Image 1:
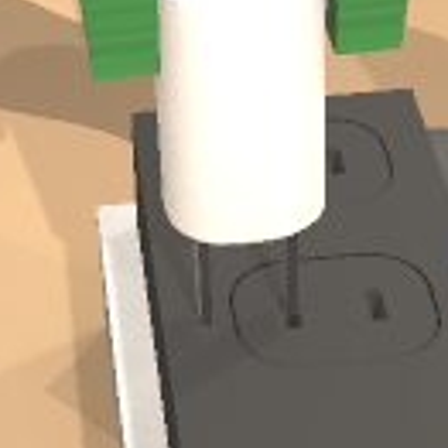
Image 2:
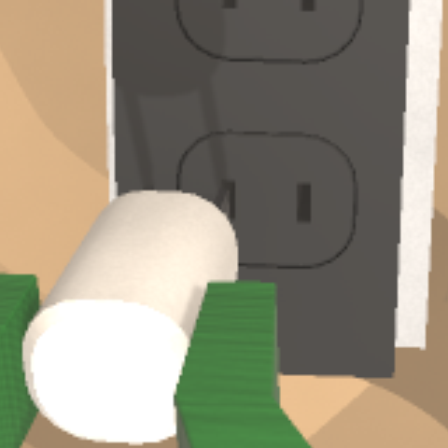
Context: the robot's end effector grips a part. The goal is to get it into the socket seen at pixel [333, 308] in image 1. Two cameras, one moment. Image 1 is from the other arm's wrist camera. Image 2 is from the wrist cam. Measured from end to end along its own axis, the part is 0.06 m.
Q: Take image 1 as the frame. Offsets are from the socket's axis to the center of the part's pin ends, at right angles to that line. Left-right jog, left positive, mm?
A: -12.9 mm
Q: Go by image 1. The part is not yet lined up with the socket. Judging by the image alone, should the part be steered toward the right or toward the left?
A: Toward the right
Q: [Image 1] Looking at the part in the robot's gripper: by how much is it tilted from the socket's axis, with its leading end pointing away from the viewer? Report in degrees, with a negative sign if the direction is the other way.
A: 0.2
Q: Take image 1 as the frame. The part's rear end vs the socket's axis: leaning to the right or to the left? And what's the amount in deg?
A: 1.0° left
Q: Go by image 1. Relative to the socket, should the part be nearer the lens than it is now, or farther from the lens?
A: Farther
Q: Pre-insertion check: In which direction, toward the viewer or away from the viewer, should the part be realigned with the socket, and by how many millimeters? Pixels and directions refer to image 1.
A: Away from the viewer, 2.4 mm
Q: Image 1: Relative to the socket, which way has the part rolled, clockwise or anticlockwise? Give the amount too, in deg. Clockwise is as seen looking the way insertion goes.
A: 1.8° anticlockwise
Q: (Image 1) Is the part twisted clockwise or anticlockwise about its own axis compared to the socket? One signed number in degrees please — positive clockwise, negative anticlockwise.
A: -1.8
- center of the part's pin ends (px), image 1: (246, 307)
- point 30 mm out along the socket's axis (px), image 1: (339, 144)
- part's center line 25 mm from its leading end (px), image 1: (242, 172)
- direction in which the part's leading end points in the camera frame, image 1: [0.08, 0.75, 0.66]
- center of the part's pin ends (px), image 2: (187, 204)
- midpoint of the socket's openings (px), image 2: (266, 201)
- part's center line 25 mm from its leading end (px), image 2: (159, 264)
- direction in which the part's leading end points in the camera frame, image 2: [0.00, -0.21, 0.98]
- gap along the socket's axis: 0.20 cm
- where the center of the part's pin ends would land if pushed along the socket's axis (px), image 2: (189, 199)
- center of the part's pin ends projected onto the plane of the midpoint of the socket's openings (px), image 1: (246, 317)
